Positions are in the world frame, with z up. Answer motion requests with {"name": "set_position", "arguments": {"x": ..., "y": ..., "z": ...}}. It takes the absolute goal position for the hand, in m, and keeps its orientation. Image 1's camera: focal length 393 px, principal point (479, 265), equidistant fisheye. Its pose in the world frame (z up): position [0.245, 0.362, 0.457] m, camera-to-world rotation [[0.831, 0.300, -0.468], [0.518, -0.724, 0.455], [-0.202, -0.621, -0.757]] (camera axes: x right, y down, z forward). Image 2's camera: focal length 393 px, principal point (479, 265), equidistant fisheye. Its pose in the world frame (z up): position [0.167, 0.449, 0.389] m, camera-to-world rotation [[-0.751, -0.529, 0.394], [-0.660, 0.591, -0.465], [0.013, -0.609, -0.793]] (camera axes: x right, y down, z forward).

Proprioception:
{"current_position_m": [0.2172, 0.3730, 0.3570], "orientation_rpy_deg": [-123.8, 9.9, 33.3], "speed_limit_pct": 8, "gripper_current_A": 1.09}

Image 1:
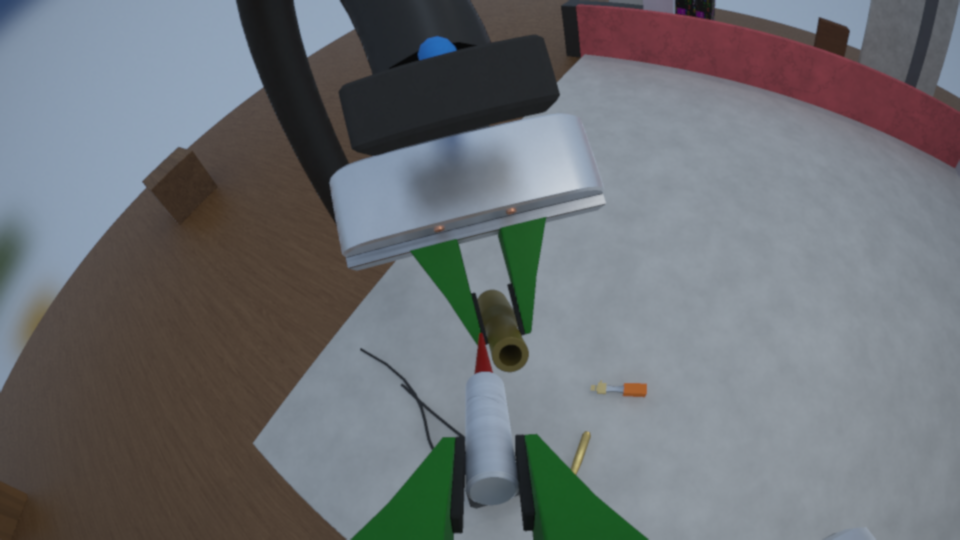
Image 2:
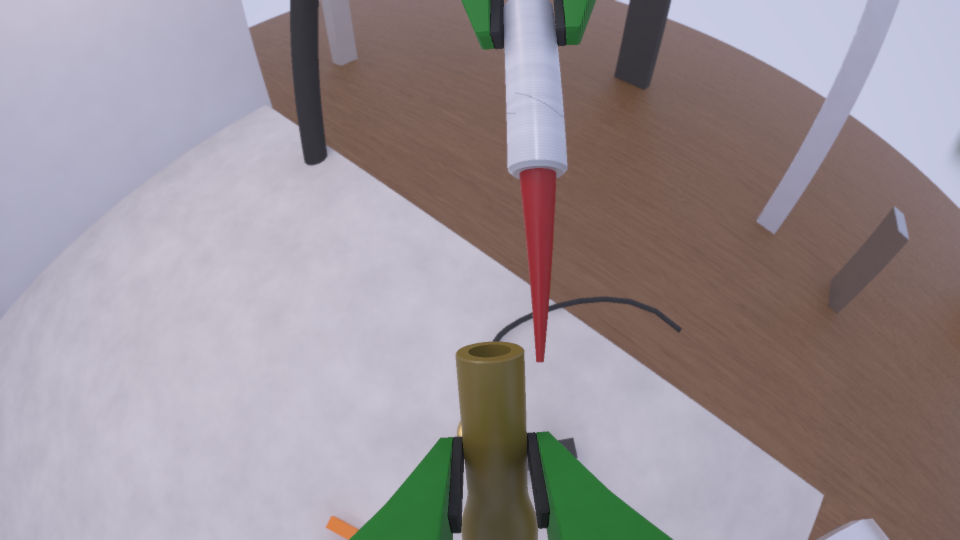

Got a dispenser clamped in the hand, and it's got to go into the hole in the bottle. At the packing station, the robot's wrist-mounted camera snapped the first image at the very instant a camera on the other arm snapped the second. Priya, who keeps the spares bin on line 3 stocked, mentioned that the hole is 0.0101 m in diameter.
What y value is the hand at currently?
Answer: 0.3730
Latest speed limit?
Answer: 8%
